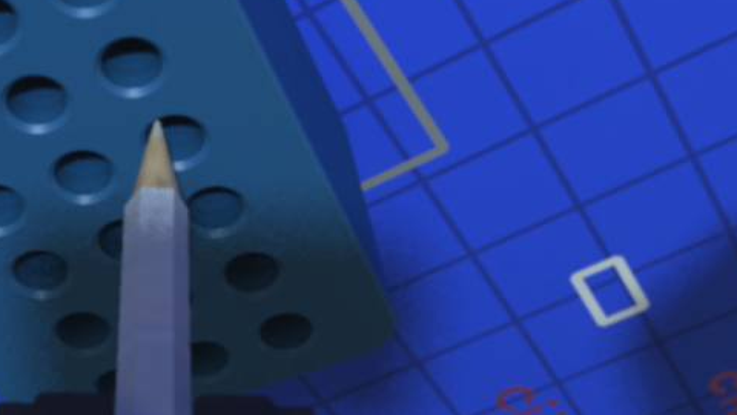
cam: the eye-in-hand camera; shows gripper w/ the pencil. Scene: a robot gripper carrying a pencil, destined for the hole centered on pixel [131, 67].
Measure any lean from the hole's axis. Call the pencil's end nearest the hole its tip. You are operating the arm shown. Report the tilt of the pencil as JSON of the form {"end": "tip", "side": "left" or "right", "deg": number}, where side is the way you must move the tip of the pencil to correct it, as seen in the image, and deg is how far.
{"end": "tip", "side": "left", "deg": 2}
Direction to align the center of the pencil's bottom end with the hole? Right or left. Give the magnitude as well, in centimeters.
left, 0.34 cm
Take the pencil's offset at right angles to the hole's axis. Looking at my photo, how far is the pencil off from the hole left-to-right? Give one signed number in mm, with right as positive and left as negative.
+3.4 mm
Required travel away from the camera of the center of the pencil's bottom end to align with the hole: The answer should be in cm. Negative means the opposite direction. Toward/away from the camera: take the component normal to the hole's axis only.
-0.81
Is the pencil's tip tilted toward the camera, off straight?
Yes.
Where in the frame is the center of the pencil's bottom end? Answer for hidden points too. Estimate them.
(157, 123)
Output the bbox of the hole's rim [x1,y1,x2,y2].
[100, 41, 162, 92]
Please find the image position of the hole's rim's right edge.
(162, 66)
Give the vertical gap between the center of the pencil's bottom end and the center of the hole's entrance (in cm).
0.21 cm
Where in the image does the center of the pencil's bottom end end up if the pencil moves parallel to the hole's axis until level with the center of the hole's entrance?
(156, 113)
